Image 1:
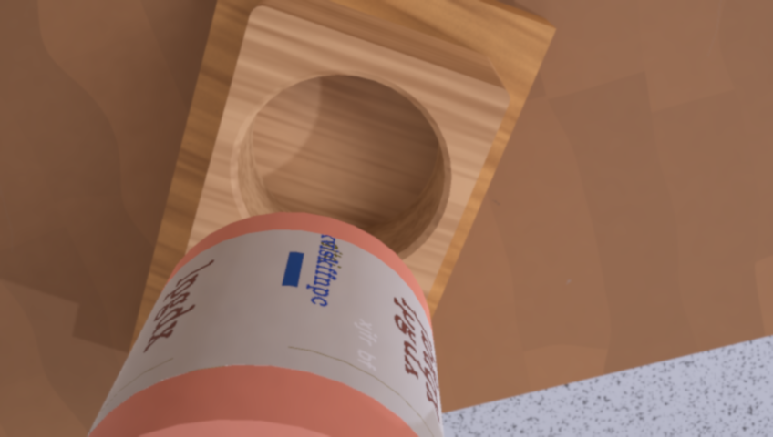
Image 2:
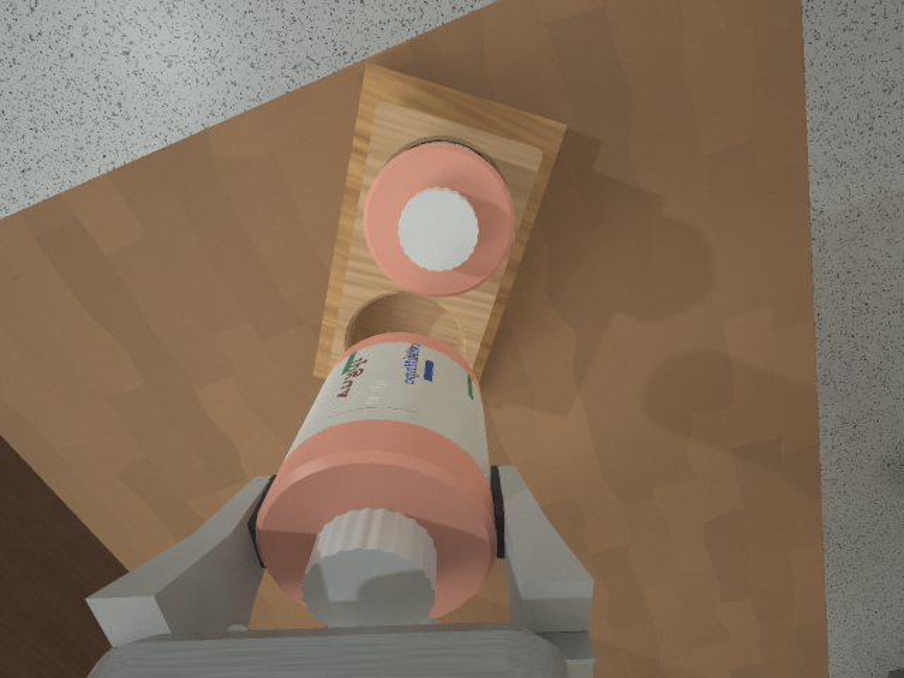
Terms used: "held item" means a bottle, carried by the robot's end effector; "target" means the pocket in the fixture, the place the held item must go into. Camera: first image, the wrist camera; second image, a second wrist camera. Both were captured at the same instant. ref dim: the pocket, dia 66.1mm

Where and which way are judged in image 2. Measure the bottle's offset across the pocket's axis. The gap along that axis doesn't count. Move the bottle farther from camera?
Yes

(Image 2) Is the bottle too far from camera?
No

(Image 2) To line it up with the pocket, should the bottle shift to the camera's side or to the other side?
the other side

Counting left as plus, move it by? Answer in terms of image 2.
4 mm

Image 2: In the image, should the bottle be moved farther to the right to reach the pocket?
No

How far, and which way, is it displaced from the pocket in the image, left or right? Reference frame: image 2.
4 mm right
